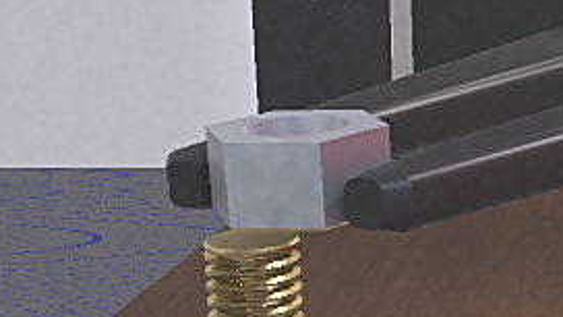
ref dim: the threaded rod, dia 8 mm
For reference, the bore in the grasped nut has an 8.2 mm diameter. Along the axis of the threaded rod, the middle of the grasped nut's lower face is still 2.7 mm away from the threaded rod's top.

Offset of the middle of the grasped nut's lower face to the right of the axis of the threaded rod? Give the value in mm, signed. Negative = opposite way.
4.1
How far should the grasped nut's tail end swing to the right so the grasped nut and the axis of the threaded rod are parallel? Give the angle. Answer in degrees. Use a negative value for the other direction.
1
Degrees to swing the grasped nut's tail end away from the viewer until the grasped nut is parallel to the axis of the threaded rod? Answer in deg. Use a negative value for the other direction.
1
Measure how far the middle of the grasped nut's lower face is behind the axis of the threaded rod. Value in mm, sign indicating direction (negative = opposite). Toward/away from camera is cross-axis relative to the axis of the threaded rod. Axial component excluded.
-2.7
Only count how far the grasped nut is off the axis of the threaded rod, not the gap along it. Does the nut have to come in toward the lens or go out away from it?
out
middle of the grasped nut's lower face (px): (302, 209)
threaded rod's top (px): (251, 238)
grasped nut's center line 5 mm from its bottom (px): (297, 148)
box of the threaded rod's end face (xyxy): [203, 226, 299, 250]
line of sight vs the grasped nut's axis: 76 degrees
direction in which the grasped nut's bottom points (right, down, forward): [0.04, 0.97, 0.24]
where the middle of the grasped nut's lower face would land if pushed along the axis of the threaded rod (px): (304, 243)
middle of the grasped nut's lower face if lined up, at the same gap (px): (249, 205)
